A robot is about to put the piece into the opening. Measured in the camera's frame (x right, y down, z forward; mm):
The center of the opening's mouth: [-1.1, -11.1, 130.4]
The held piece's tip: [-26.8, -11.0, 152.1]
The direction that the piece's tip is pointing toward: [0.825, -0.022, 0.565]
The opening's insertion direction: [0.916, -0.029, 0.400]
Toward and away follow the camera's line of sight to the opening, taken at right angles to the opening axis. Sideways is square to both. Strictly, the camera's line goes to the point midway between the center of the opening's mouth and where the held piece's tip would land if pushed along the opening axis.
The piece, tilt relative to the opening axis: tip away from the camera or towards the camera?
Away
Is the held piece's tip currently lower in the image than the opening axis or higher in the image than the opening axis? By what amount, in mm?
Lower, 1.8 mm
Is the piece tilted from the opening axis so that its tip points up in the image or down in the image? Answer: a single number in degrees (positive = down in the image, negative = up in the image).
1.2
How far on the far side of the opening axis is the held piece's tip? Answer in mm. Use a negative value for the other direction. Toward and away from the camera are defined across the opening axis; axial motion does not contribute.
30.0
